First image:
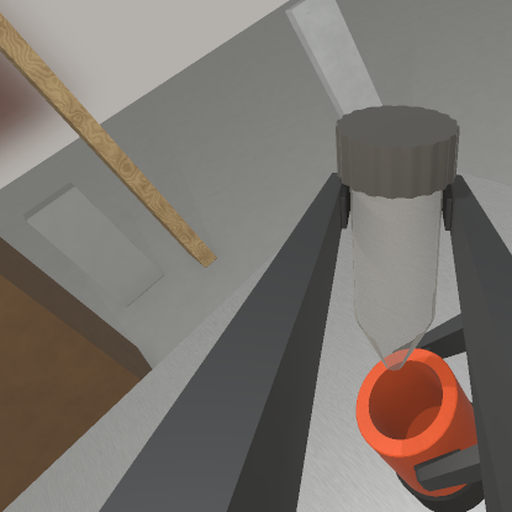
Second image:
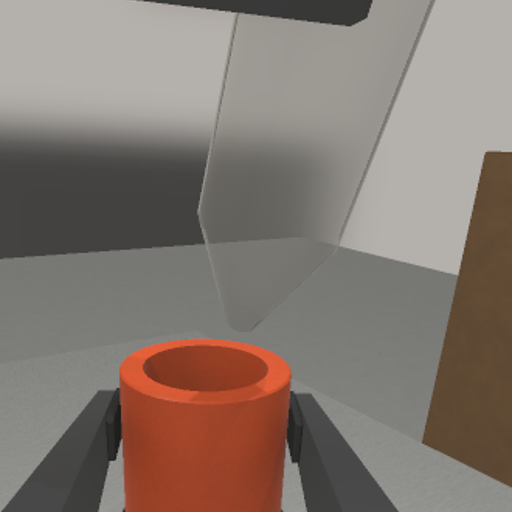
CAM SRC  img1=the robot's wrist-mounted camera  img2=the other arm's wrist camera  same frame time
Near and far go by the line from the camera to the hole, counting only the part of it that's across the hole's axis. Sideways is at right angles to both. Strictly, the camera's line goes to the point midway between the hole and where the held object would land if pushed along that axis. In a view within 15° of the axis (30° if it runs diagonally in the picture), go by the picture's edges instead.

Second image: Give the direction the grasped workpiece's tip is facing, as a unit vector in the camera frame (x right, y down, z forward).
[-0.19, 0.67, 0.72]
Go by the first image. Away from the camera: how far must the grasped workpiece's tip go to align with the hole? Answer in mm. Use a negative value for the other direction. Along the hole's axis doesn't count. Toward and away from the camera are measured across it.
-6.3
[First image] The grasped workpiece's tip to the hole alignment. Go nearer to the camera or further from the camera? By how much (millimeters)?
nearer, 6.3 mm
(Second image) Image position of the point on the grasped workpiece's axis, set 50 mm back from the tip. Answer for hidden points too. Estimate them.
(311, 76)
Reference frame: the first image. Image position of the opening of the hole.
(405, 397)
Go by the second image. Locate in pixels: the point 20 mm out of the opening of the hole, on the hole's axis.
(207, 276)
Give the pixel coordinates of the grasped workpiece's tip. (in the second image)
(241, 321)
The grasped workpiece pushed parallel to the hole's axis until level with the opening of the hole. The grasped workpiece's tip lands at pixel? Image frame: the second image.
(239, 369)
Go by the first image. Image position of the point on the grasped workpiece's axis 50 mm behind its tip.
(395, 243)
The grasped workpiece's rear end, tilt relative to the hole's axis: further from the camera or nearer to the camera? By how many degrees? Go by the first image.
further, 1°
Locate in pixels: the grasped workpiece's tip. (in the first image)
(393, 363)
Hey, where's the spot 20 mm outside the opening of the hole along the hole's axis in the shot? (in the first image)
(384, 370)
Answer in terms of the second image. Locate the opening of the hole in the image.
(205, 366)
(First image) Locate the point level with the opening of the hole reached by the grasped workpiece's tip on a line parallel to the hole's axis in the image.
(404, 377)
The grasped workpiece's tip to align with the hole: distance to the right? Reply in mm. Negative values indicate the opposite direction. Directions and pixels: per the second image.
-7.4
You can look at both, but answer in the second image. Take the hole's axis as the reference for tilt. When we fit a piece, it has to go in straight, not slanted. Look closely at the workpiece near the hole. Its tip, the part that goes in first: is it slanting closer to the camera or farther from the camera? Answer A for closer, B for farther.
B
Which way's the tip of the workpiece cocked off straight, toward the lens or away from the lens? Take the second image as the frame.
Away
